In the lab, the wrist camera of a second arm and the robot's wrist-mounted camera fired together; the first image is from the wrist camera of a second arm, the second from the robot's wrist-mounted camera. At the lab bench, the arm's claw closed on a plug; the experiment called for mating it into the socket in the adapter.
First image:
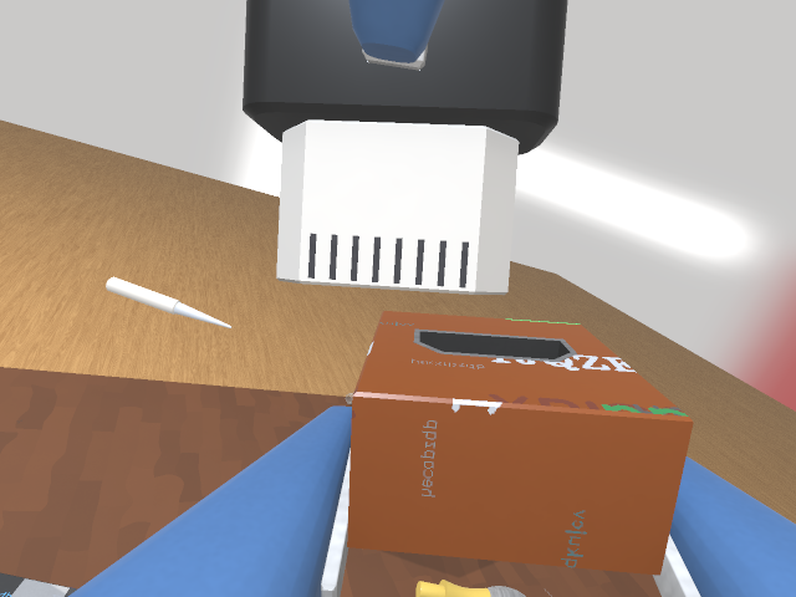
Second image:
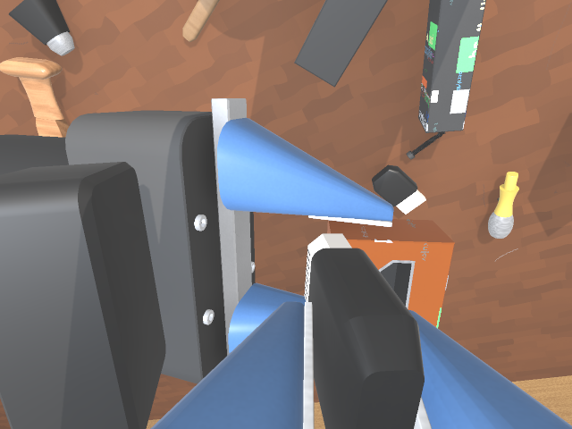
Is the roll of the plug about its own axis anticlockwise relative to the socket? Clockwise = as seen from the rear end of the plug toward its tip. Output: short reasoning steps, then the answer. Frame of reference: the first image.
Across its tip, its midline runs from (279,280) to (506,294)
Matched to the socket, that would run from (278,280) to (505,294)
So it's rolled about 2° clockwise
So: no
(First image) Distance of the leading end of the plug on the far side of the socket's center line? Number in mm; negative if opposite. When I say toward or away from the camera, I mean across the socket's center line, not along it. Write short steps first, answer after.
The first image: tip at (390,287), socket at (493,345)
The second image: tip at (322,270), socket at (392,293)
Let g be the gap along the axis, d the offset away from the first image's camera, and s the offset to the right in the first image
s ≈ -11.2 mm
In the first image it looks 3.9 mm out along the axis: 0.95 g + 0.3 d + 0.03 s = 3.9
In the second image it looks -13.4 mm across the axis (right is positive): 0.86 d - 0.51 s = -13.4
Solving: g = 11.5 mm, d = -22.2 mm
So: -22.2
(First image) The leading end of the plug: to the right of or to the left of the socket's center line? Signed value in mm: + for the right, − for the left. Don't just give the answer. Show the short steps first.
Tip at (390,287), socket at (493,345)
Gap along the axis ≈ 11.4 mm
Pushed straight in, it lands at (384,408)
Its miss has a component of 99.9 px to the left
Scale that way ≈ 8.89 px/mm
Offset = 99.9 / 8.89 = 11.2 mm
So: -11.2
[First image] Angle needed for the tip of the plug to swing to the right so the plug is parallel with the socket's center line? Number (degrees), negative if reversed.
-1
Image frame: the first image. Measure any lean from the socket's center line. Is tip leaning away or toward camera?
toward
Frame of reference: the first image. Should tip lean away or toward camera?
away
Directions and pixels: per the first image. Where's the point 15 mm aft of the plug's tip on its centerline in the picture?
(401,110)
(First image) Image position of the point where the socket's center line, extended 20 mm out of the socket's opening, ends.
(509,193)
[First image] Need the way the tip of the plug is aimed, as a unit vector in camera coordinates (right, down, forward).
[-0.06, 1.00, 0.06]
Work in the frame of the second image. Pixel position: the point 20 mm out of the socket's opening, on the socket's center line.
(412,341)
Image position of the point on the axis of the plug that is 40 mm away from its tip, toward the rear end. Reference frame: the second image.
(383,415)
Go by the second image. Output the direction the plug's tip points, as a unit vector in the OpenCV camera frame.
[-0.10, -0.33, 0.94]
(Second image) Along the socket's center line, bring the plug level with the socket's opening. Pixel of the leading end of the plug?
(320,250)
